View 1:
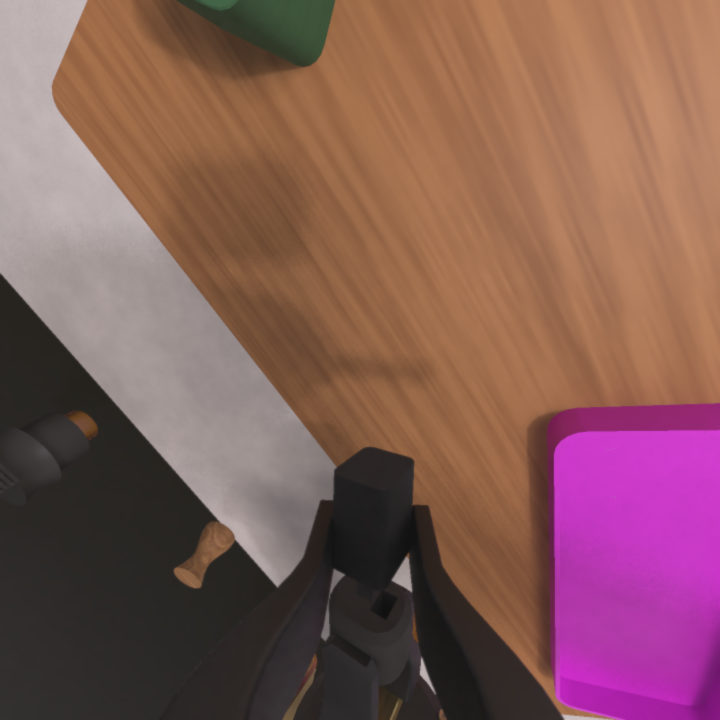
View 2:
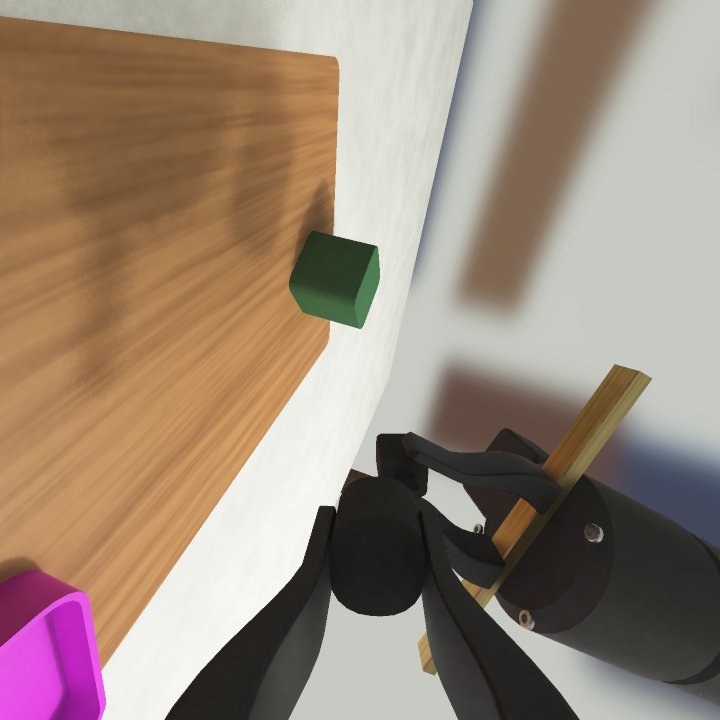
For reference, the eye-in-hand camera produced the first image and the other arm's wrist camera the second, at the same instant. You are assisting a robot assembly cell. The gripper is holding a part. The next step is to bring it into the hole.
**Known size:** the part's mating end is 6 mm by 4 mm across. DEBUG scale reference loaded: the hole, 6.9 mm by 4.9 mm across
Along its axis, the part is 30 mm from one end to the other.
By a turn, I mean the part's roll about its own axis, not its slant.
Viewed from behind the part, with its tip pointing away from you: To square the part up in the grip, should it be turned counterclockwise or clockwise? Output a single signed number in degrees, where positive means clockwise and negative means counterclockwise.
-28
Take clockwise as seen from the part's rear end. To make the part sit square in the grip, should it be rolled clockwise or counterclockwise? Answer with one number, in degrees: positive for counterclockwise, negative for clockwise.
28
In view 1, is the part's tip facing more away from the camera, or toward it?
Away
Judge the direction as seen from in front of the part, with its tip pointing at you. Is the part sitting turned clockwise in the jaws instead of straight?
No
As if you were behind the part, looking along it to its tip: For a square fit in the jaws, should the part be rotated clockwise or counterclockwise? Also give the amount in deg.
Counterclockwise, 28 deg
